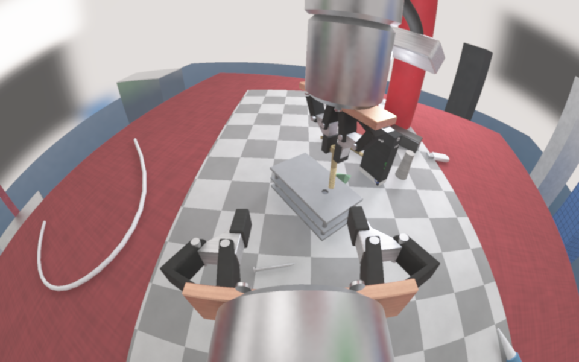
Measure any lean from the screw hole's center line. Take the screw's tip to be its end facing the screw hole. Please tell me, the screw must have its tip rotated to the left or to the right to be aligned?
To the left.
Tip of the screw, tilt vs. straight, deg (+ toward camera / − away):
7°
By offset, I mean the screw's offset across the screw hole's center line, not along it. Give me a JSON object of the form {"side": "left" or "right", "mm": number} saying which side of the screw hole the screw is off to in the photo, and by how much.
{"side": "right", "mm": 5.2}
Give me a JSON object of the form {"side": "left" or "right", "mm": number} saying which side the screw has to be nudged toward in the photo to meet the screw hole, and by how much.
{"side": "left", "mm": 5.2}
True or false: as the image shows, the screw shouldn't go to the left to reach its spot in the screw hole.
False
